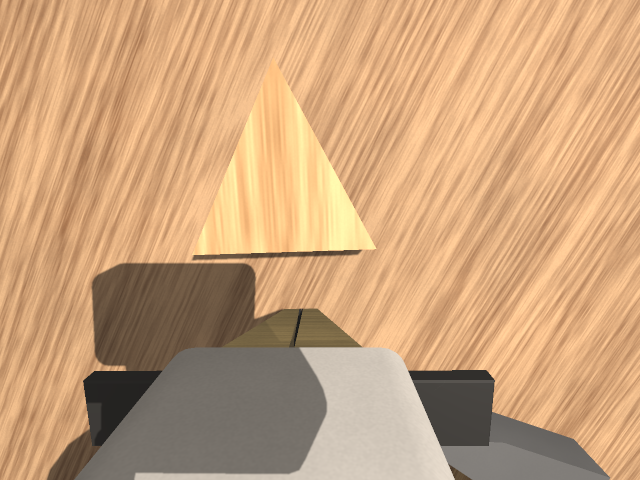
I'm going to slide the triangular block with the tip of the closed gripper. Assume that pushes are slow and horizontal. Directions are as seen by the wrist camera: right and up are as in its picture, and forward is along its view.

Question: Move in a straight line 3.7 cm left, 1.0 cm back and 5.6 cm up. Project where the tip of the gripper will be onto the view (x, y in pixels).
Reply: [212, 194]

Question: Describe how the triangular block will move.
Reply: It slides, and turns clockwise by about 40° (seen from above).

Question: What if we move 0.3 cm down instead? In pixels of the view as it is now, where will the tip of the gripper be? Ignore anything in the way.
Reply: [300, 329]
